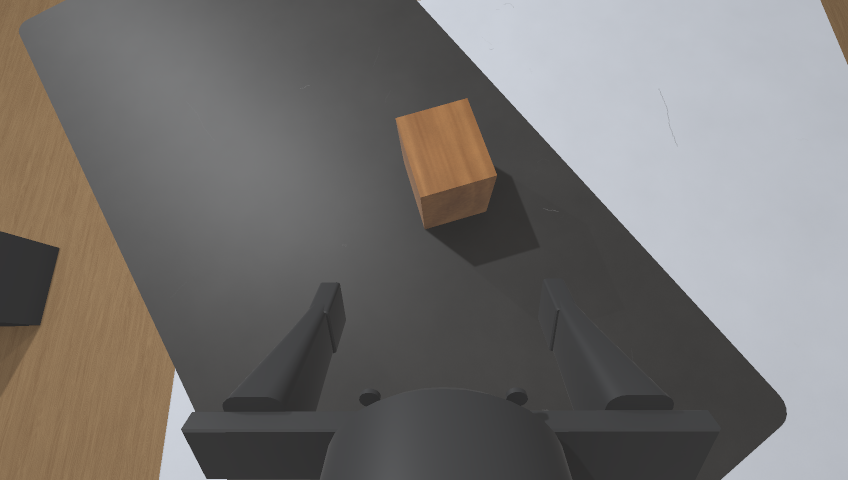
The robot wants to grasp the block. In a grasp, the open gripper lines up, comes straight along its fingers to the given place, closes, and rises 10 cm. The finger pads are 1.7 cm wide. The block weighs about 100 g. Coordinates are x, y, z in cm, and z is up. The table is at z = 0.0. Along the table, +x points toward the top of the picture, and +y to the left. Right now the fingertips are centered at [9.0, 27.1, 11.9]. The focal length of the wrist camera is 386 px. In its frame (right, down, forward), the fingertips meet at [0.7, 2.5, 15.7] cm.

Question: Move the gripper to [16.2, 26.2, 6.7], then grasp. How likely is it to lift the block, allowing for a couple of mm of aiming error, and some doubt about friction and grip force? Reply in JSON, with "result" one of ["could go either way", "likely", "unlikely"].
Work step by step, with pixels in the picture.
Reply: Open fingertips: [387, 190] and [524, 186]
Their height above the table: 6.7 cm
Way in: clear.
Between the pads: nothing. They close 0.3 cm short of it.
Answer: {"result": "unlikely"}
